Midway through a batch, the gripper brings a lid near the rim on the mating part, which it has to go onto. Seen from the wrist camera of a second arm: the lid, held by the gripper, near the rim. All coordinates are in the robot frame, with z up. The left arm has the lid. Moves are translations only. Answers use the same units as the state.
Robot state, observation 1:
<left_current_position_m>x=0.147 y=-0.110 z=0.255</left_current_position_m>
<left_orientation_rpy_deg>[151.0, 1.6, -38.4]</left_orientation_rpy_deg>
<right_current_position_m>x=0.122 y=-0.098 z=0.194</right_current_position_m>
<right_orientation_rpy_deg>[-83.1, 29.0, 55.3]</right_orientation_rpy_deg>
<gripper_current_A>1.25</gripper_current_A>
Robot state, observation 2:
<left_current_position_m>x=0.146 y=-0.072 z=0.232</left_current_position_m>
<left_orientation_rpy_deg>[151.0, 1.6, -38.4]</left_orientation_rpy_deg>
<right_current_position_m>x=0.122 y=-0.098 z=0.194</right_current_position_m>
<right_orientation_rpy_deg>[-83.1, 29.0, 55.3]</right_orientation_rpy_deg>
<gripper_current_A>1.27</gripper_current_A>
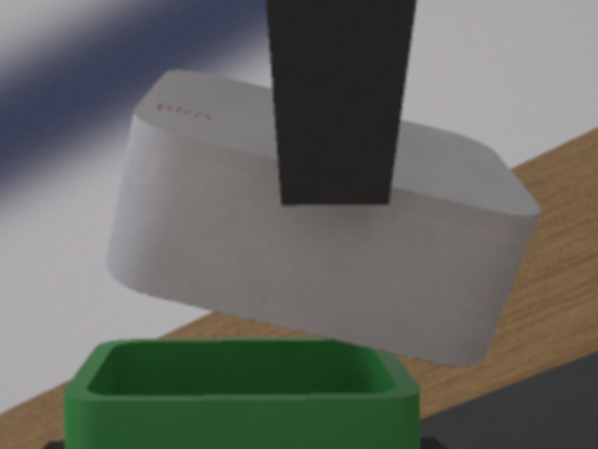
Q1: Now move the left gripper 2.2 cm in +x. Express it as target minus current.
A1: x=0.022 y=0.000 z=0.000
